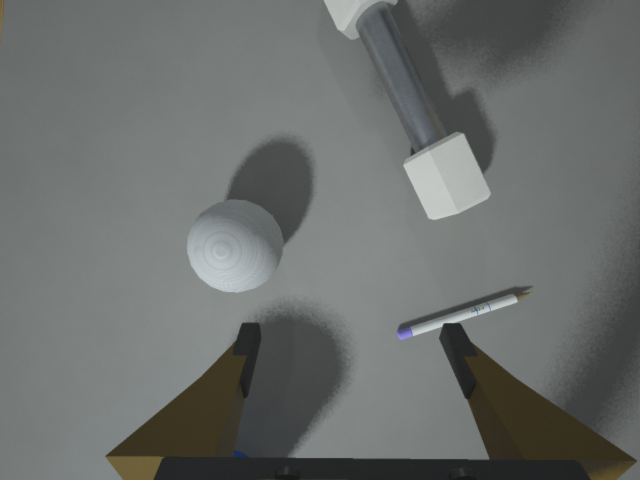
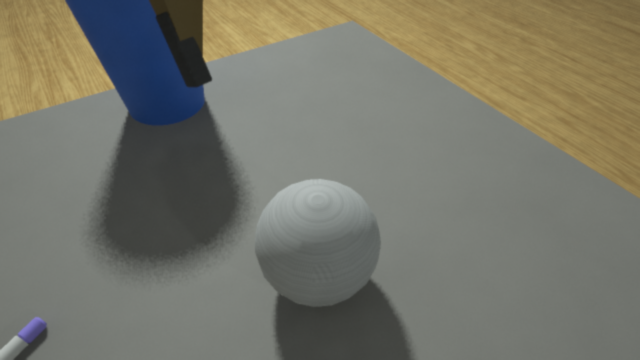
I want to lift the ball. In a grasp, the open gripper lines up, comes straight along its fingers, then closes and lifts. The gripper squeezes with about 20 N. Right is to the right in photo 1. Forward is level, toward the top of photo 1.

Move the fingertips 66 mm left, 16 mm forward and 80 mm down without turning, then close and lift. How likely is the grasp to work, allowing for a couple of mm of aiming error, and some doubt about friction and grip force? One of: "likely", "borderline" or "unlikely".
unlikely

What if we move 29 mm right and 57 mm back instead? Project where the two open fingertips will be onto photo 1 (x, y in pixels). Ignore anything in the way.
(338, 474) and (511, 476)

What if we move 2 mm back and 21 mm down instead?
(271, 315) and (420, 316)

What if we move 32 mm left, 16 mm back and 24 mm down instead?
(203, 341) and (347, 342)

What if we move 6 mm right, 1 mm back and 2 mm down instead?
(278, 330) and (455, 331)
